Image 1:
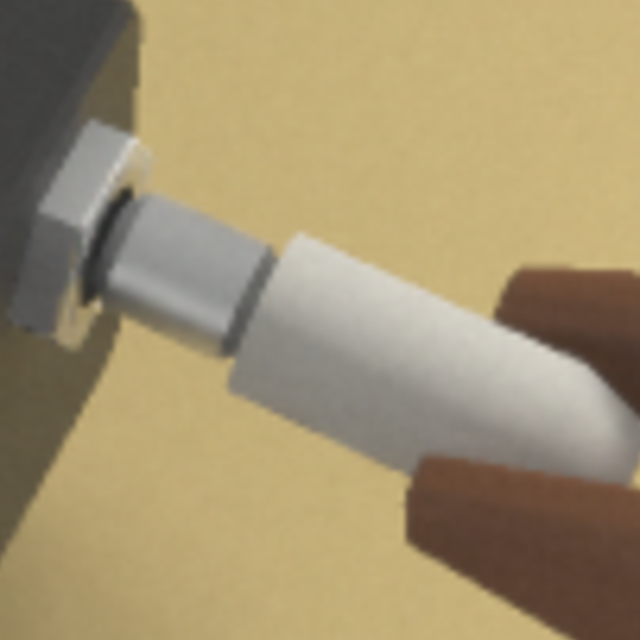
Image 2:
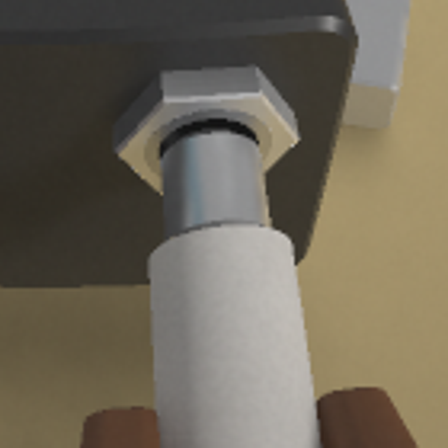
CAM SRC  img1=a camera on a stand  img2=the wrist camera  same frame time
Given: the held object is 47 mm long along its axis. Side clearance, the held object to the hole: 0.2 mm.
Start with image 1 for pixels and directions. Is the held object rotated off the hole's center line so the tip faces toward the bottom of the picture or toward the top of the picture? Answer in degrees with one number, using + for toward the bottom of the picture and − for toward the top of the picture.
-3

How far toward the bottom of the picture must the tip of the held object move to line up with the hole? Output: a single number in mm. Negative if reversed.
+0.5

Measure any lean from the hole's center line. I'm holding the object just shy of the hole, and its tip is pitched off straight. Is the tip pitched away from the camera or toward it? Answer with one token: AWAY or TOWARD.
TOWARD

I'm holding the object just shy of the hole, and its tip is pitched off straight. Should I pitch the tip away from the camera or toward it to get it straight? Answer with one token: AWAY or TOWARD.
AWAY

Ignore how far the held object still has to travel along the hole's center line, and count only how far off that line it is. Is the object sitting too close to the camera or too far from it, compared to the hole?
Too close

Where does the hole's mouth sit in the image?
(106, 245)

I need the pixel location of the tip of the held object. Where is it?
(112, 240)

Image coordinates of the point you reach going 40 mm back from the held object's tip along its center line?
(550, 446)

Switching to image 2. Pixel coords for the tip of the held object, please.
(208, 147)

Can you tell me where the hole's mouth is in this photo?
(208, 149)

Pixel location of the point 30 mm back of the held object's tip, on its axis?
(234, 398)

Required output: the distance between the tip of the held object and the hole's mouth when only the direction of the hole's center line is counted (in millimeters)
0.5 mm

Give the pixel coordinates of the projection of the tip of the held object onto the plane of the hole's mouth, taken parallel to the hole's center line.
(208, 143)

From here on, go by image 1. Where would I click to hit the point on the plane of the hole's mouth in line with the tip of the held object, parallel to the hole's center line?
(106, 238)

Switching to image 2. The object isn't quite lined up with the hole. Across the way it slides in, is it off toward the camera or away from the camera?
toward

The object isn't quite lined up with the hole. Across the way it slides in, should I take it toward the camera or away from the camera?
away
